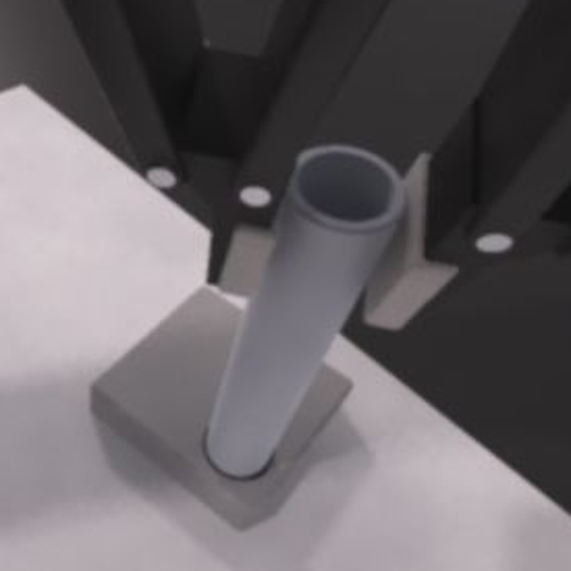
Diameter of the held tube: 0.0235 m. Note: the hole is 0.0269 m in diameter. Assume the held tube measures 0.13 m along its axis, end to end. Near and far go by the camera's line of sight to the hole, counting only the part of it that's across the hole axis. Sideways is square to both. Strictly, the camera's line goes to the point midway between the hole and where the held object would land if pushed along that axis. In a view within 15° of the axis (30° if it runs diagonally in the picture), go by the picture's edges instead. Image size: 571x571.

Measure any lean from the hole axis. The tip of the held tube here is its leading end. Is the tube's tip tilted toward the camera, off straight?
No.

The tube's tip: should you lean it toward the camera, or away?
toward
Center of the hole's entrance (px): [238, 447]
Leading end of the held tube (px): [237, 445]
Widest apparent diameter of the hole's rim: 75 px
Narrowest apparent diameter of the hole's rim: 62 px
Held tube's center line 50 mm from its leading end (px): [264, 382]
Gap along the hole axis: 2 mm
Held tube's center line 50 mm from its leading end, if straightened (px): [272, 367]
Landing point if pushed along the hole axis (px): [237, 447]
